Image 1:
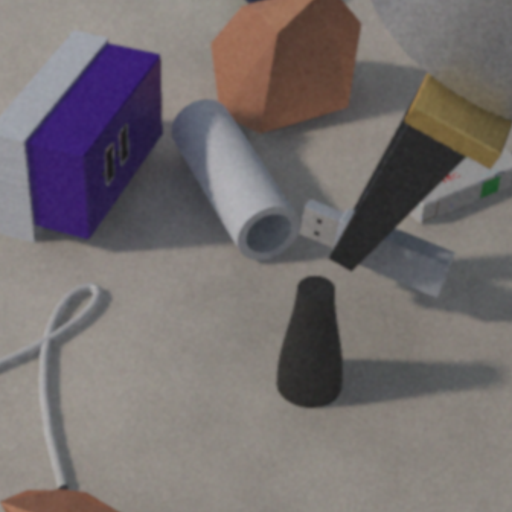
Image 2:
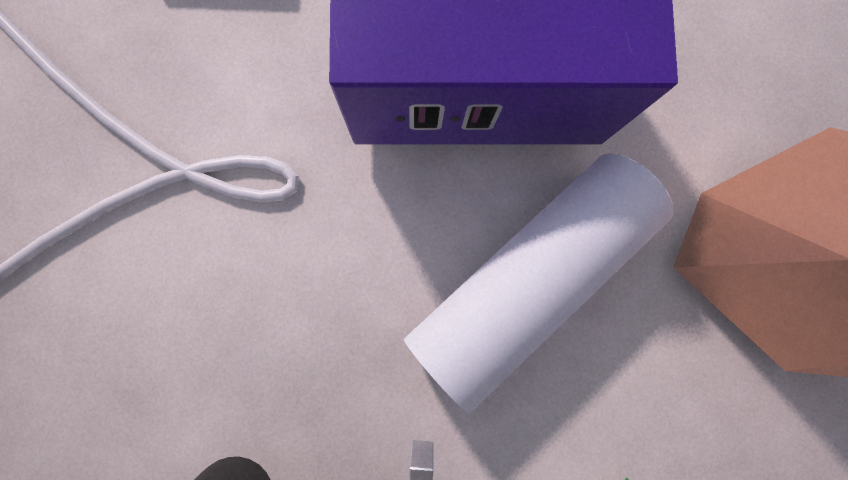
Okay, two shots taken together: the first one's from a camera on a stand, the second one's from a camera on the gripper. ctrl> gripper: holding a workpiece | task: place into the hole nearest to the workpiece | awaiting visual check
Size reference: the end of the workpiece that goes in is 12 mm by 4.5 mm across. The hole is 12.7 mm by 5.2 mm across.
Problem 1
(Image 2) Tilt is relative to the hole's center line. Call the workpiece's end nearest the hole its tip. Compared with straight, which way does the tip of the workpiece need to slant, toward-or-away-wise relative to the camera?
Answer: Away from the camera
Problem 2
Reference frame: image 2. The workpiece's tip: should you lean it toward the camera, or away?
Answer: away
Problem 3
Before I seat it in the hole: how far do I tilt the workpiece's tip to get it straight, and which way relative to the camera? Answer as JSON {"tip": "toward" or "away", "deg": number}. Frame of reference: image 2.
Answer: {"tip": "away", "deg": 7.4}
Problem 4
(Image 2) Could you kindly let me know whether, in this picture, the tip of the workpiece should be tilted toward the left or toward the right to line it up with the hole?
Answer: The tip should be tilted toward the left.
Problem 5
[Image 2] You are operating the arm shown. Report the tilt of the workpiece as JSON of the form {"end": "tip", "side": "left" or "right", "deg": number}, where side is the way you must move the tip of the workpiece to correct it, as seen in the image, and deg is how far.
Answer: {"end": "tip", "side": "left", "deg": 4.7}
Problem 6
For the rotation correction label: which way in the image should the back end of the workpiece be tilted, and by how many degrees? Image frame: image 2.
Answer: Right, 4.7°
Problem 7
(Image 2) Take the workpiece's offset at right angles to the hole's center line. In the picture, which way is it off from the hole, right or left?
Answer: left
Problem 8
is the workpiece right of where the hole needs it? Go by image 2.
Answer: no
